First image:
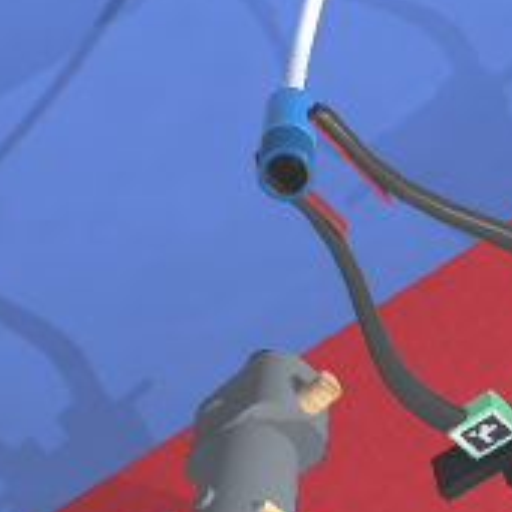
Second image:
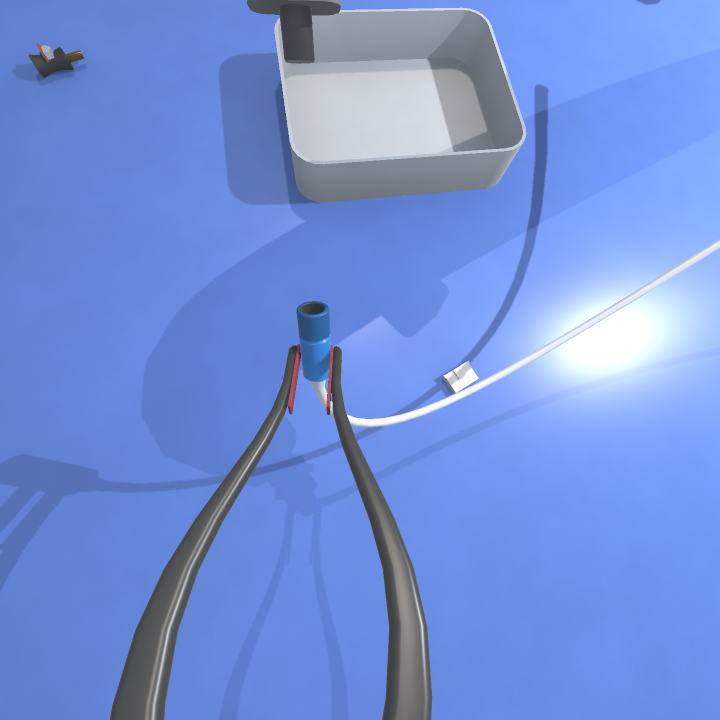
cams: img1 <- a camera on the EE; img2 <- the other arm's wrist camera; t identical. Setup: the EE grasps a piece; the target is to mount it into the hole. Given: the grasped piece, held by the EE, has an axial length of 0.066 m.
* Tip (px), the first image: (268, 368)
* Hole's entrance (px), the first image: (285, 175)
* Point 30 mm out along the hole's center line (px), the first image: (279, 252)
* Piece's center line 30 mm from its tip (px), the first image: (247, 499)
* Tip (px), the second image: (299, 61)
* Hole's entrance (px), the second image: (312, 308)
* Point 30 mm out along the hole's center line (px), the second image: (306, 222)
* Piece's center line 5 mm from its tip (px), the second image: (297, 34)
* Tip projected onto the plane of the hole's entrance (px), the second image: (315, 306)
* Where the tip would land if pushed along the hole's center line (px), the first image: (284, 167)
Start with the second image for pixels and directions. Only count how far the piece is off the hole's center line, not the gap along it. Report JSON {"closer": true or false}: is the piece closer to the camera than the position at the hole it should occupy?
{"closer": false}
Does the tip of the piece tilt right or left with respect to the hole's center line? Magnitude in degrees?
Right, 2 degrees
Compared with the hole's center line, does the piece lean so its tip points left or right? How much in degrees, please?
Right, 2 degrees
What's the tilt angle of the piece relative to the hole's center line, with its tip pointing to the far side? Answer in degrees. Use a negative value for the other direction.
-2
